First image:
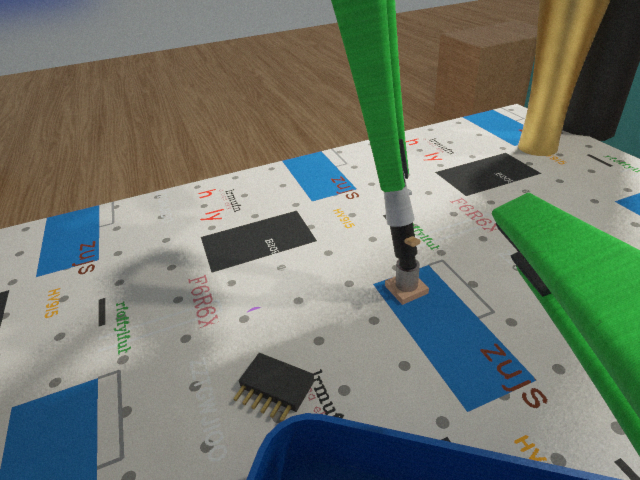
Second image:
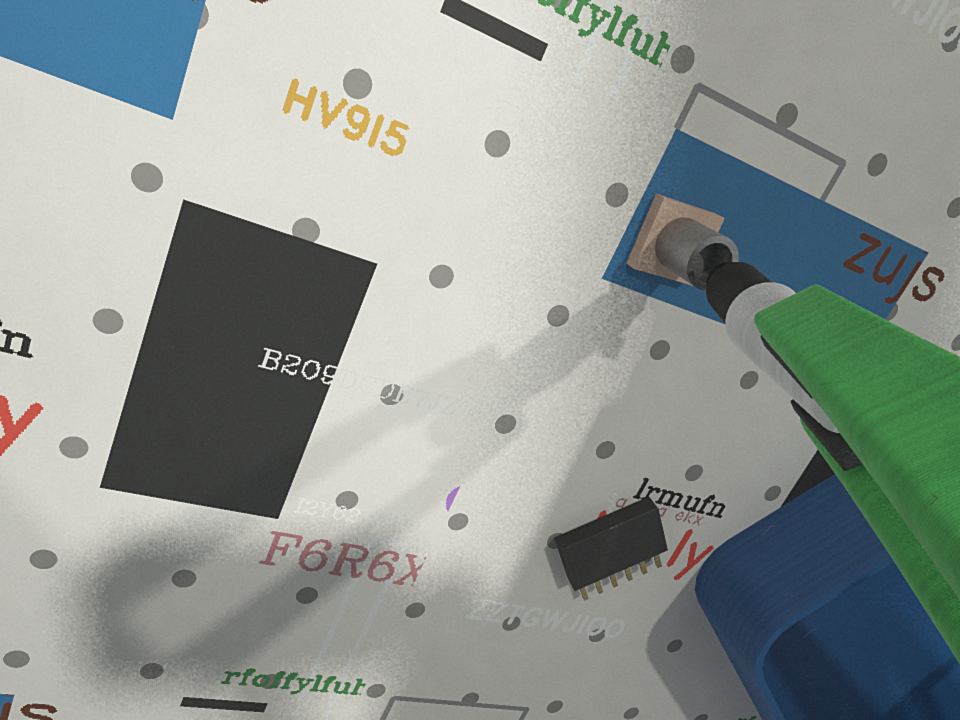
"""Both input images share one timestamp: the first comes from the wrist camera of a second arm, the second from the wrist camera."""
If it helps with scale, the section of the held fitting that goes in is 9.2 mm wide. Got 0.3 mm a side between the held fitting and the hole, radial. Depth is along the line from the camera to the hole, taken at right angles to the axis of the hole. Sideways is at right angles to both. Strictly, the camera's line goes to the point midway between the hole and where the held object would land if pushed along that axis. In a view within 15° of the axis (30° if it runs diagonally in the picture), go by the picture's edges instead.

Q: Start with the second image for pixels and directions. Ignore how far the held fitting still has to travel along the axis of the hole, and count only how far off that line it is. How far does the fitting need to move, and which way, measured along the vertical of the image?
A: 2 mm toward the top
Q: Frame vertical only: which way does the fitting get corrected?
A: Toward the top
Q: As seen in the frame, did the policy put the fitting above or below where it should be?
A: Below
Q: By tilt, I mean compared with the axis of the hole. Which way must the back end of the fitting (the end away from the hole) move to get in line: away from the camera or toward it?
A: Away from the camera
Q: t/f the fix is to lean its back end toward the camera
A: false
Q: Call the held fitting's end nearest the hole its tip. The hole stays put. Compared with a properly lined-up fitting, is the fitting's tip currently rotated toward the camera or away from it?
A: The tip is rotated 16.2° away from the camera.
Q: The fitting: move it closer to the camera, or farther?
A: Closer
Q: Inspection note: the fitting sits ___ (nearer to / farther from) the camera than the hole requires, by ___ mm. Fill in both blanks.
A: Farther from, 3 mm
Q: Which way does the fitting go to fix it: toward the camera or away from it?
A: Toward the camera, 3 mm.
